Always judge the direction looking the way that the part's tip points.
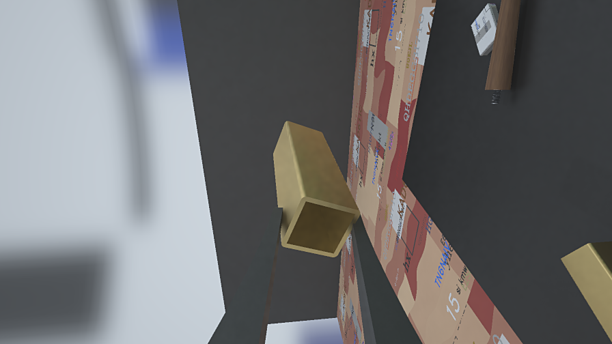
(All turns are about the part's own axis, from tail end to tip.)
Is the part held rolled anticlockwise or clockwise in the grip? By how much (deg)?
20° clockwise
